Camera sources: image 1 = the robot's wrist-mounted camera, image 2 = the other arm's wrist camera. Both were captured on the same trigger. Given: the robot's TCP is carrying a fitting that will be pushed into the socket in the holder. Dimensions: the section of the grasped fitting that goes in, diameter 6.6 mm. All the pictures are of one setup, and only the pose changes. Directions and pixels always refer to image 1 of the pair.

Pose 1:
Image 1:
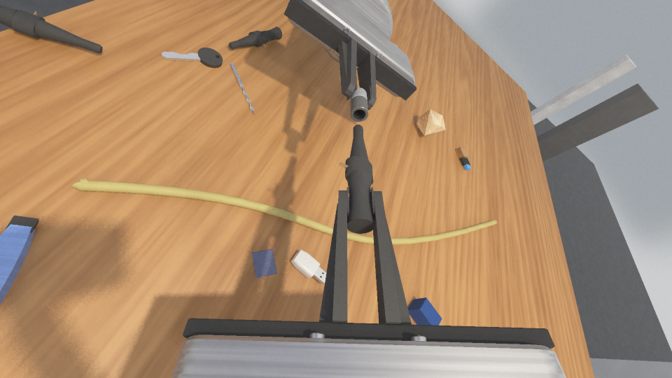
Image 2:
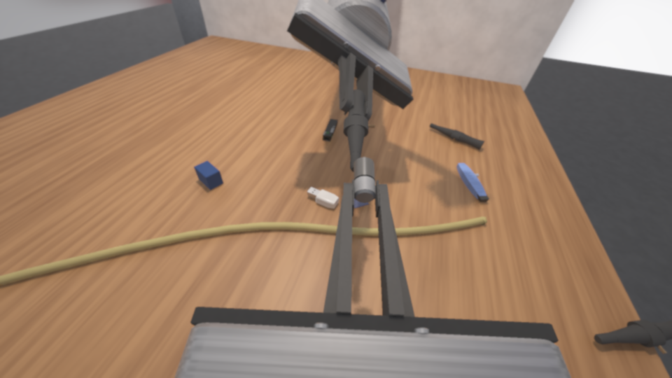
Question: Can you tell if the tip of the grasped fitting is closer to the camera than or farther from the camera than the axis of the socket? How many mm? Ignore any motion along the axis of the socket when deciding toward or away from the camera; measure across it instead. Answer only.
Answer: Farther, 8.4 mm

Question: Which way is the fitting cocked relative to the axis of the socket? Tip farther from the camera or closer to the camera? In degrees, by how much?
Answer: 0°

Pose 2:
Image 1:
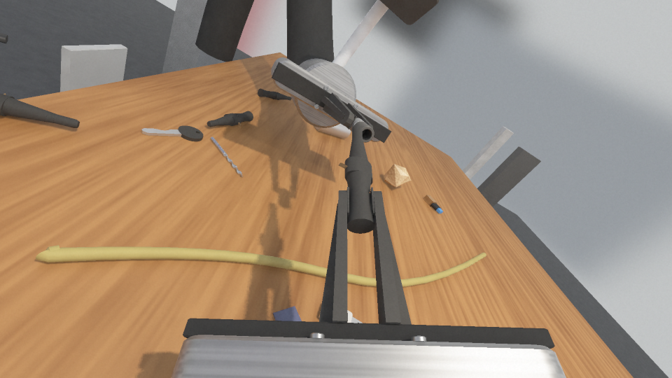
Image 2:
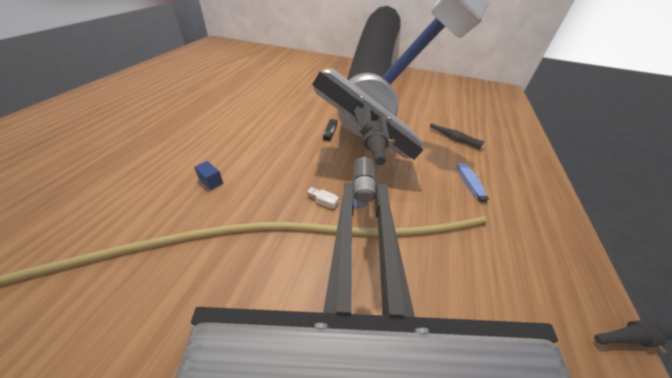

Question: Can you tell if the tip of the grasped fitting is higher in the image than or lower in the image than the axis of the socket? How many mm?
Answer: Higher, 5.8 mm

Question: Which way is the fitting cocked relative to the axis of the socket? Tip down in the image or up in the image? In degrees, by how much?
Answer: Up, 21°

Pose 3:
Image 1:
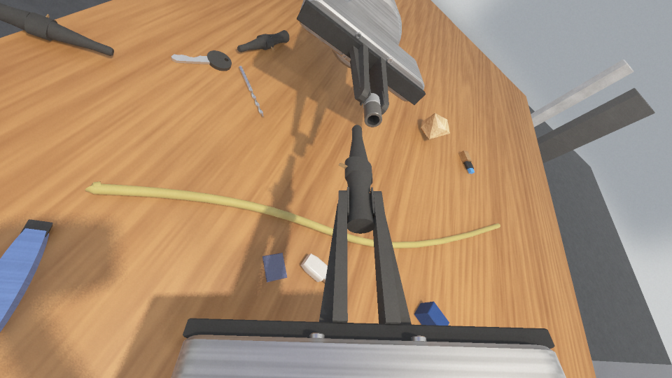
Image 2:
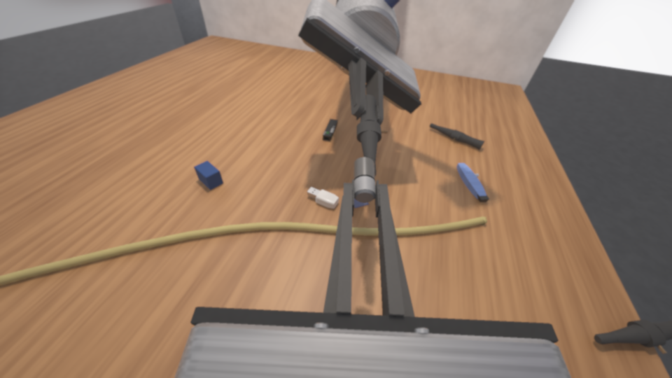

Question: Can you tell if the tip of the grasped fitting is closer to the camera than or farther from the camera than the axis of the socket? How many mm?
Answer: Farther, 4.4 mm

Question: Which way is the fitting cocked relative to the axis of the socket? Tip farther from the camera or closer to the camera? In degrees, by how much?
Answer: 0°

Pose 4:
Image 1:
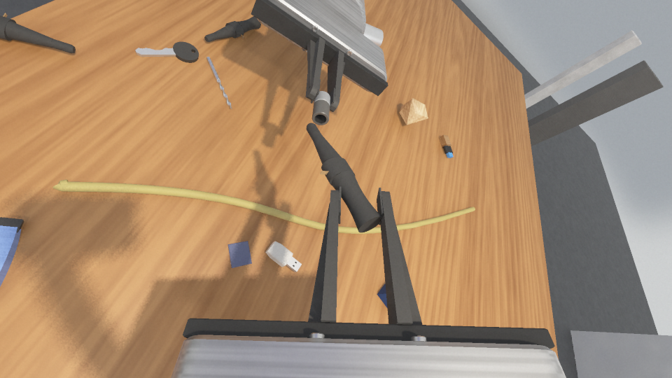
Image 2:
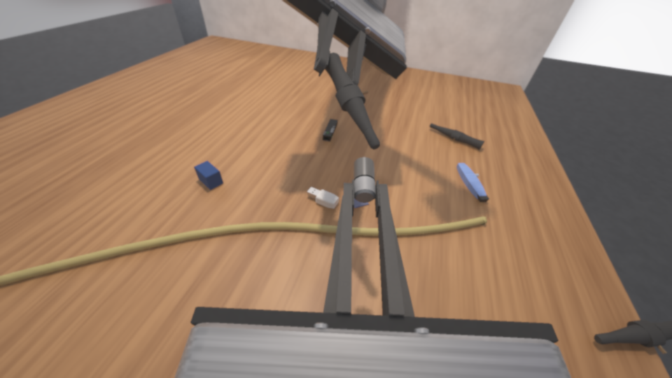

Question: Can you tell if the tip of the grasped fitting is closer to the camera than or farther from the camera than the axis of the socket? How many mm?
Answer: Closer, 4.4 mm

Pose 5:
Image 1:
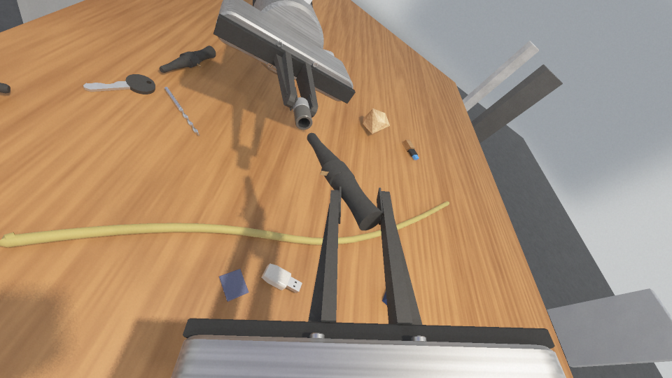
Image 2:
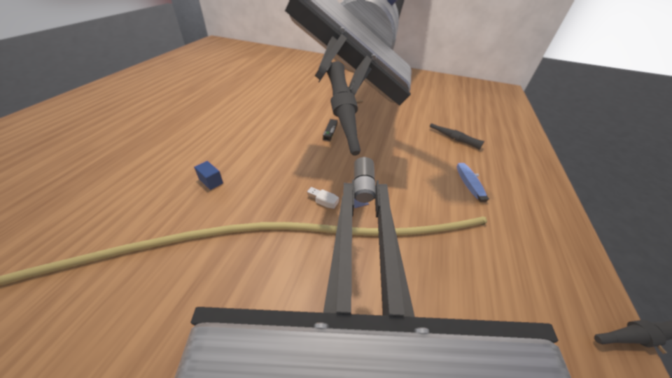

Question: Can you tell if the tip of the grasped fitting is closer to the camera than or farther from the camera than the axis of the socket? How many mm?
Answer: Farther, 3.9 mm

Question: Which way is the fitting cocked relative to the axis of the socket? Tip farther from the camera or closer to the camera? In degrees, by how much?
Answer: 0°

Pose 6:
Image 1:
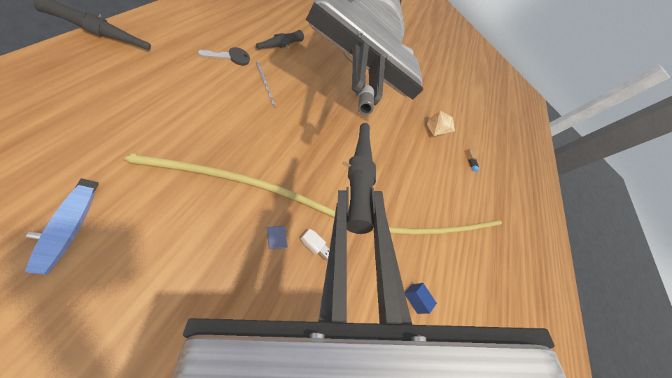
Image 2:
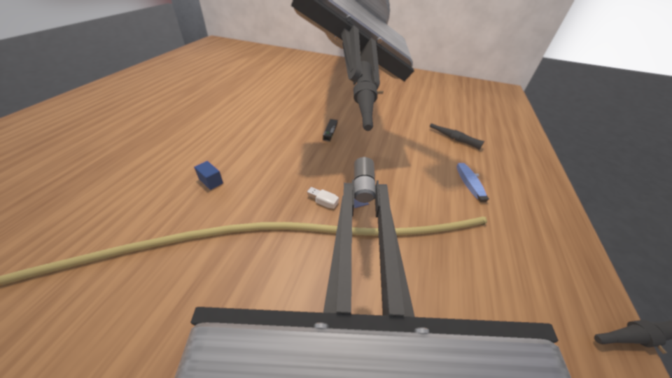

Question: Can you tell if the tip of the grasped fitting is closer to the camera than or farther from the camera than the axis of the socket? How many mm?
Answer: Closer, 4.9 mm

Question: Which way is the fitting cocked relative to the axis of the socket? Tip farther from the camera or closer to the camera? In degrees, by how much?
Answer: Closer, 2°
